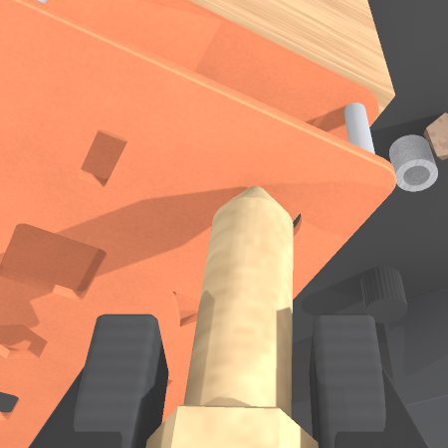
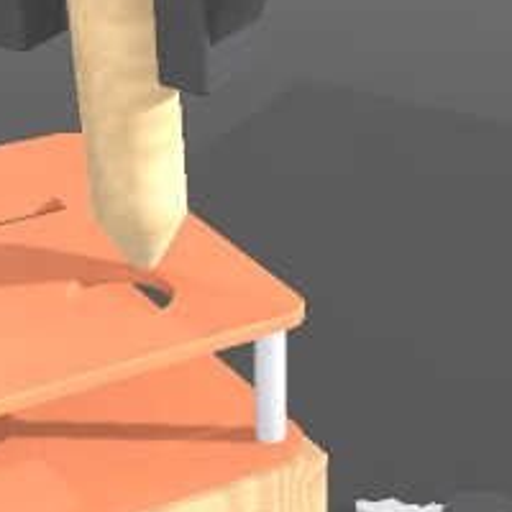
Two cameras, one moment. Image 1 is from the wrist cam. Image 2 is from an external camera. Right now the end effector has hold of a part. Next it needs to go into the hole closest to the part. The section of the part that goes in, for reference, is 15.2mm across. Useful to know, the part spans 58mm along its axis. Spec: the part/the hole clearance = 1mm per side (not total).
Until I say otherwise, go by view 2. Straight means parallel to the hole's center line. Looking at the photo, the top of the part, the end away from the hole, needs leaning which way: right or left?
right
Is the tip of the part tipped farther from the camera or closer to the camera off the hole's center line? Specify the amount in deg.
closer, 1°
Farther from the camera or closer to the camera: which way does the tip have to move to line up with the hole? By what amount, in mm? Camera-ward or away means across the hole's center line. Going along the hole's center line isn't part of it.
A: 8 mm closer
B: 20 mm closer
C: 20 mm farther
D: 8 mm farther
A
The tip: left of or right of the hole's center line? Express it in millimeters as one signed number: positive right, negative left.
4
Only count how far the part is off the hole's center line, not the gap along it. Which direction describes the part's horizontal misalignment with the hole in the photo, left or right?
Right
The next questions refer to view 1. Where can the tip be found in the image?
(255, 194)
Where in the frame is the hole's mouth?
(260, 220)
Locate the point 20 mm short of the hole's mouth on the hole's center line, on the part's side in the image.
(259, 298)
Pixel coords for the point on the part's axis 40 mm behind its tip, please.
(240, 378)
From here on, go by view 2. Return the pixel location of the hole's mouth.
(119, 293)
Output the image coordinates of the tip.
(144, 263)
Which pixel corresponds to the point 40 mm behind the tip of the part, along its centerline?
(121, 16)
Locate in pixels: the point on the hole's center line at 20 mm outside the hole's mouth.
(111, 176)
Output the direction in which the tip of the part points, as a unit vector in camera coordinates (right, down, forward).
[-0.02, 0.80, 0.60]
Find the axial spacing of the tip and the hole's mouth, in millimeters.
1 mm
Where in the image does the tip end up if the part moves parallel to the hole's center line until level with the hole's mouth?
(144, 270)
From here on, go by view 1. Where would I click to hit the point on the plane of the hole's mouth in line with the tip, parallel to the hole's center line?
(255, 189)
